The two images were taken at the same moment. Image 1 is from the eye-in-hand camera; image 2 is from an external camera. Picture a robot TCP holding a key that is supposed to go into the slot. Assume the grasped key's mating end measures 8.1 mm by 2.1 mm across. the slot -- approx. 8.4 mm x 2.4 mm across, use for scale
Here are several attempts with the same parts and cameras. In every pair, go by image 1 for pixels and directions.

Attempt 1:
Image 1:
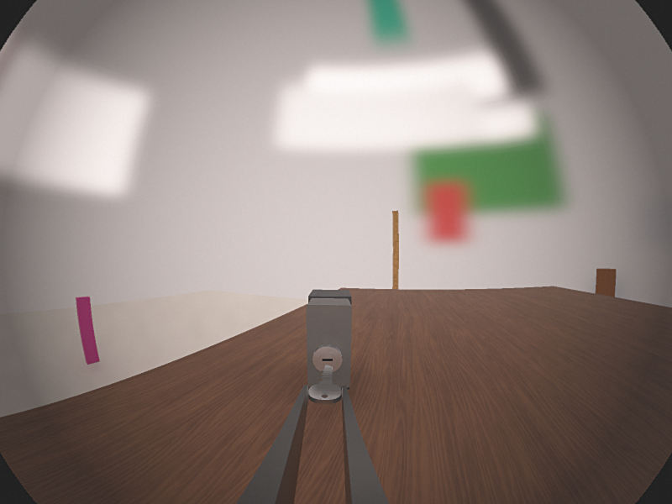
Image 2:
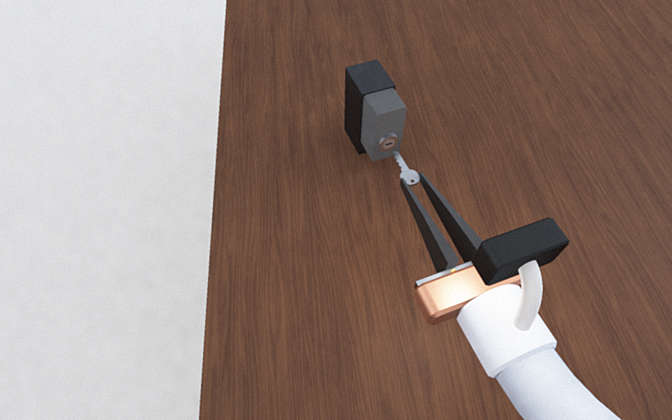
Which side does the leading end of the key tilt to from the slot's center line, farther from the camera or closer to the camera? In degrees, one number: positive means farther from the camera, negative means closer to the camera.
0
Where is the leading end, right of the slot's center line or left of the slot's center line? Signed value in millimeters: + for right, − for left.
0
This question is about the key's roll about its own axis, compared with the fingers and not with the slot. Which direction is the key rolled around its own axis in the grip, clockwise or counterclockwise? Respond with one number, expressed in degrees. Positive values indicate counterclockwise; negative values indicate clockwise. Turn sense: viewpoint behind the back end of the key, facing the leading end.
0
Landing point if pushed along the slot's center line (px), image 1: [327, 359]

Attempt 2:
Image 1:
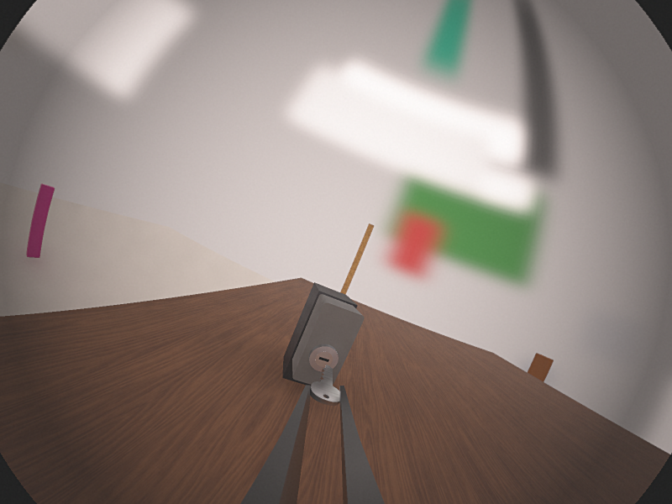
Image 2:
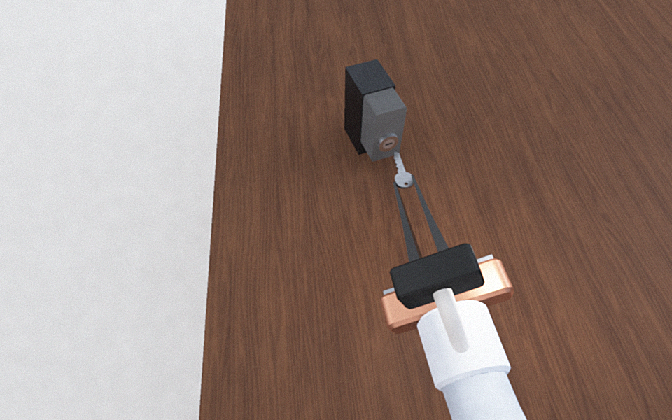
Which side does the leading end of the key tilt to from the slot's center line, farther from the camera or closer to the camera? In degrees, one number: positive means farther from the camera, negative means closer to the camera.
6
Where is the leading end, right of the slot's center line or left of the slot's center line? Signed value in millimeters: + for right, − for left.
1
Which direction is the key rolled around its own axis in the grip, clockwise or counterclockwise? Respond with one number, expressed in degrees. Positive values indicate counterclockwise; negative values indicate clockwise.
-23
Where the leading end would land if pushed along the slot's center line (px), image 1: [324, 358]

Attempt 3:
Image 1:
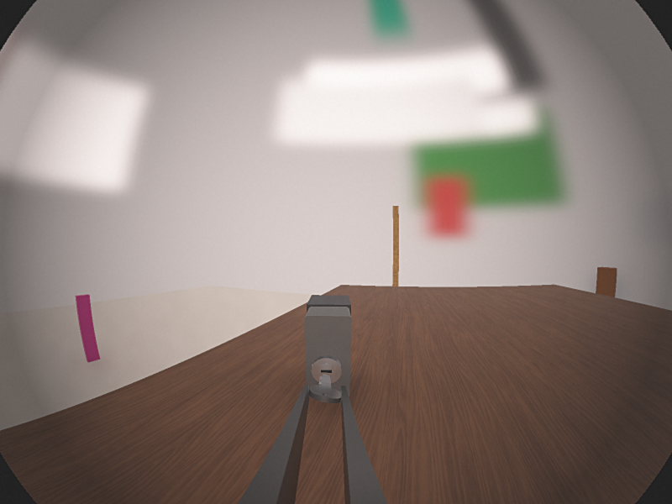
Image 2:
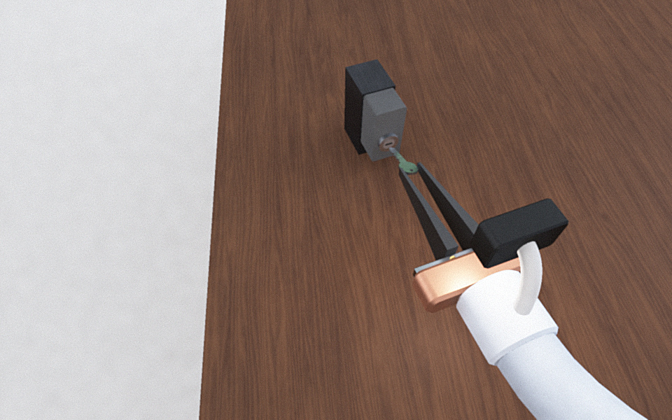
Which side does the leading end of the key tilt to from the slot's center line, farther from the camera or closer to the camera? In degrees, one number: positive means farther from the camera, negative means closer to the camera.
12
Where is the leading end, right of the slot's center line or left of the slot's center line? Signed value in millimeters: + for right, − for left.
-1
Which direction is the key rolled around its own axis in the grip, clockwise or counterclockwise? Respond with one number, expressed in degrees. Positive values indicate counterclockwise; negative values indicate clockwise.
-13
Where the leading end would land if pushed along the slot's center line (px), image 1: [324, 371]
